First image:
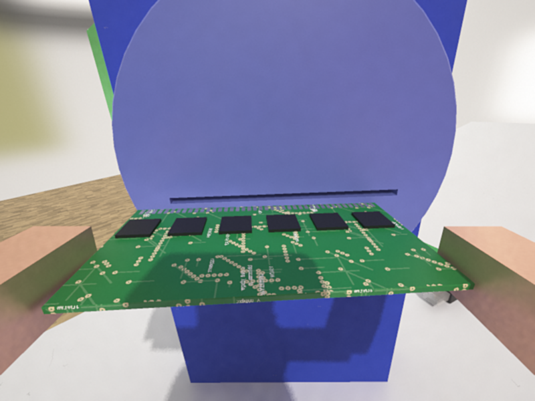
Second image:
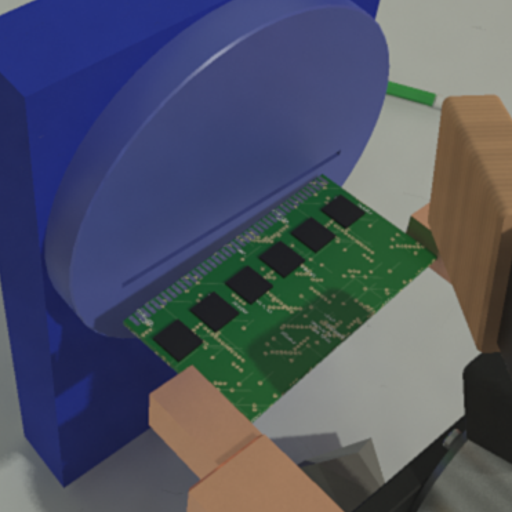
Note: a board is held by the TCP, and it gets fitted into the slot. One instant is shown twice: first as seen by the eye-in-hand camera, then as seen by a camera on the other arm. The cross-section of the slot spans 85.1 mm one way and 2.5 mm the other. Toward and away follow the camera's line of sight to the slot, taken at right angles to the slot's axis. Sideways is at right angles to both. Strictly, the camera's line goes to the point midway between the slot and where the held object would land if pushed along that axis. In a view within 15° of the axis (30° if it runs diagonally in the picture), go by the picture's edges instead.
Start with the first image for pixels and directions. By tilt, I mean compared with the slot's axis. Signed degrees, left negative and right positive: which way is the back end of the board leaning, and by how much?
+6°
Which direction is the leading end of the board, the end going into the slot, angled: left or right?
left
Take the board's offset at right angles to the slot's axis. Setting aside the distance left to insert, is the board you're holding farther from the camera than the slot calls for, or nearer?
Farther
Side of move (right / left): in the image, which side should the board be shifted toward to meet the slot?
Right
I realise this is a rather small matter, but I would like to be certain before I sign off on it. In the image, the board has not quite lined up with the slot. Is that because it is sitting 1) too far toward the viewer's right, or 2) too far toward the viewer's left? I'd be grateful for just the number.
2
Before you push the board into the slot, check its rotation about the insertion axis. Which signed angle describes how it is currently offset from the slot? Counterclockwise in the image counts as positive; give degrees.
-3°
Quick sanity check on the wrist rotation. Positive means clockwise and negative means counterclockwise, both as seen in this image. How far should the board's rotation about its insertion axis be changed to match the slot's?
-3°
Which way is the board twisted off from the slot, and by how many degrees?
Clockwise, 3°
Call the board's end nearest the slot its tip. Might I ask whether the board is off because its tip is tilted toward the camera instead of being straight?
No
